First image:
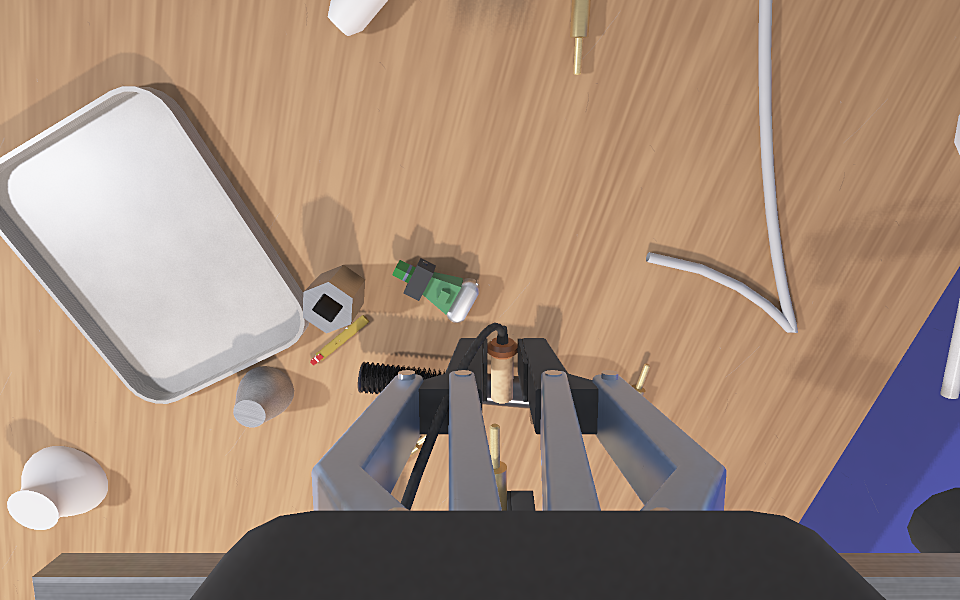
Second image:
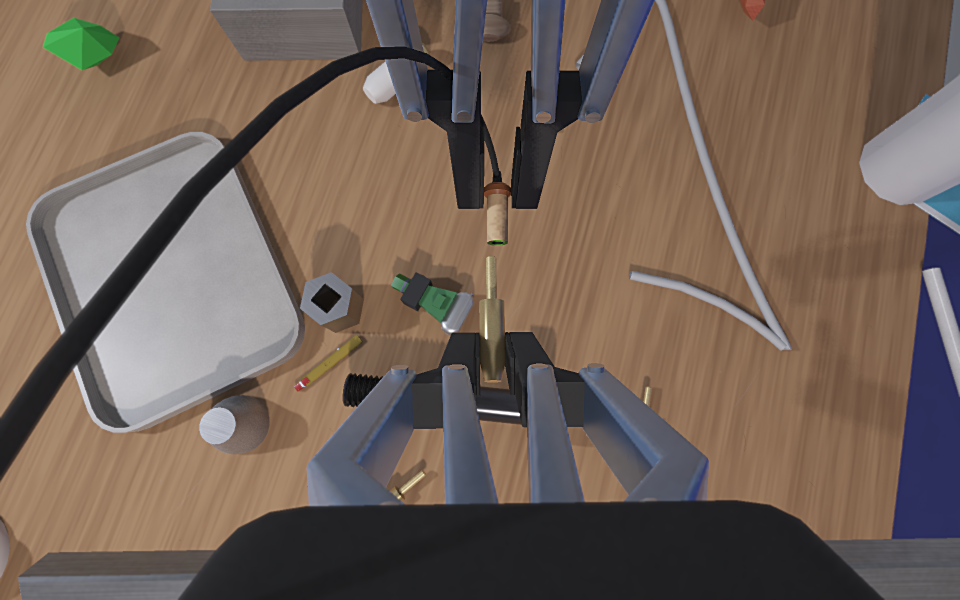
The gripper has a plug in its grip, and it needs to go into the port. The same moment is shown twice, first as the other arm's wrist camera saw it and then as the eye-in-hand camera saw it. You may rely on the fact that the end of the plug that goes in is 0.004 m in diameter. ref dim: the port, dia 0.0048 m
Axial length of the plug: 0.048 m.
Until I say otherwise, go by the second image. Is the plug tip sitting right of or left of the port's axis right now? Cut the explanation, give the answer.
Left
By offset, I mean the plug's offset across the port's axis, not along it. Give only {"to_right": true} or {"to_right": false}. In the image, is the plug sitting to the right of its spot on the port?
{"to_right": false}
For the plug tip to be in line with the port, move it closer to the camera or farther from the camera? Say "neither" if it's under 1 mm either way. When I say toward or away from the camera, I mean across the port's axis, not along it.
Farther
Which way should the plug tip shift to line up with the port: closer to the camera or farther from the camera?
Farther
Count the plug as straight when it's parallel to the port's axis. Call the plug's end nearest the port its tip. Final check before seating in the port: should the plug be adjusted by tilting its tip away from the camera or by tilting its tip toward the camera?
It should be adjusted by tilting its tip 7° toward the camera.
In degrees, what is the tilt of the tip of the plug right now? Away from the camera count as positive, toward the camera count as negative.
+7°
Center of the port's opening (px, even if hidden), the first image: (501, 397)
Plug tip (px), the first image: (494, 425)
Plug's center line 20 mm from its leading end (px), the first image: (495, 471)
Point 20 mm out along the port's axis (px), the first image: (501, 439)
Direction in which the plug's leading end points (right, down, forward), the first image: [-0.01, -0.96, -0.27]
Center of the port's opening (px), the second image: (497, 242)
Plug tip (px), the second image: (491, 256)
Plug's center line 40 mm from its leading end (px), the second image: (492, 360)
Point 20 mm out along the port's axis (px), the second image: (497, 292)
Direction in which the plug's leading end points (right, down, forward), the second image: [-0.01, -0.96, 0.29]
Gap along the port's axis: 7.7 mm
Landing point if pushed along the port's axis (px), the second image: (491, 237)
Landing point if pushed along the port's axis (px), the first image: (494, 408)
